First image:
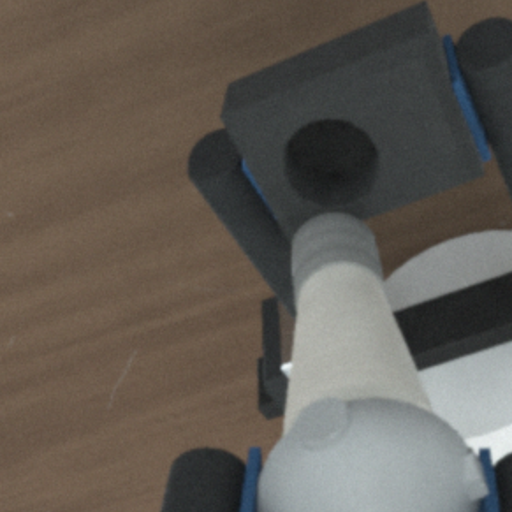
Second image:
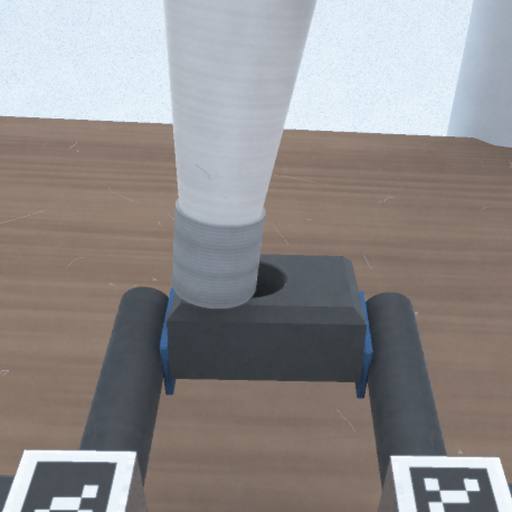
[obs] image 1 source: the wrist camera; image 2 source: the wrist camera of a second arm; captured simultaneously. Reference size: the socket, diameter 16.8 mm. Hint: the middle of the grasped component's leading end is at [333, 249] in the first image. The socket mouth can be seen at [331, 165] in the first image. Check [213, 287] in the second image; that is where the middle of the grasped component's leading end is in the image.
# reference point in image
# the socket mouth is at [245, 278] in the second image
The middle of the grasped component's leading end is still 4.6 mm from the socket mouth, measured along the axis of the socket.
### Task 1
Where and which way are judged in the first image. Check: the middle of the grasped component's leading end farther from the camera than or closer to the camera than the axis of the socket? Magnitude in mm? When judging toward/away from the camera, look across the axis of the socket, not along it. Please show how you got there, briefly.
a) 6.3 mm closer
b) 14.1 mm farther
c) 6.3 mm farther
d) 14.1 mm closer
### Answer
The first image: tip at [333, 249], socket at [331, 165]
The second image: tip at [213, 287], socket at [245, 278]
Let g be the gap along the axis, d the offset away from the first image's camera, and s the offset to the right in the first image
s ≈ 1.2 mm
In the first image it looks 14.6 mm out along the axis: 0.47 g + 0.88 d - 0.01 s = 14.6
In the second image it looks -1.7 mm out along the axis: 0.89 g - 0.4 d - 0.23 s = -1.7
Solving: g = 4.7 mm, d = 14.1 mm
Answer: b

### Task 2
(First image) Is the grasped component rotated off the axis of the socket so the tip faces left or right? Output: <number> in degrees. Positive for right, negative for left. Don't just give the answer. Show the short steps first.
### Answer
Tip at [333, 249]
50 mm back along its center line: [360, 435]
If it were straight, that would be at [324, 438]
The difference has a component of 36.5 px right
At about 6.92 px/mm, that's 36.5 / 6.92 = 5.3 mm
Its tail end leans asin(5.3 / 50) = 6° that way, so its tip points left
Answer: -6
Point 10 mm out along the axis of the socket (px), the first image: [329, 194]
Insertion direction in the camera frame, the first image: [-0.01, -0.68, 0.73]
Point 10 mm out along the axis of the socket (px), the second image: [245, 233]
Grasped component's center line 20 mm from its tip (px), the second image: [222, 186]
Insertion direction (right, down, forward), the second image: [-0.03, 0.88, 0.48]
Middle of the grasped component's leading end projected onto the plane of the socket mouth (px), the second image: [214, 308]
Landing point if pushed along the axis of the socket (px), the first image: [334, 235]

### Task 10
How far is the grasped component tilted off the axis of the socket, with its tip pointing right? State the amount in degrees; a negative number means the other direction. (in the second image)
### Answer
-6

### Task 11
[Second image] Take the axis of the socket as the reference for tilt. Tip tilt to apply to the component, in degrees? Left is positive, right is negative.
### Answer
-6°
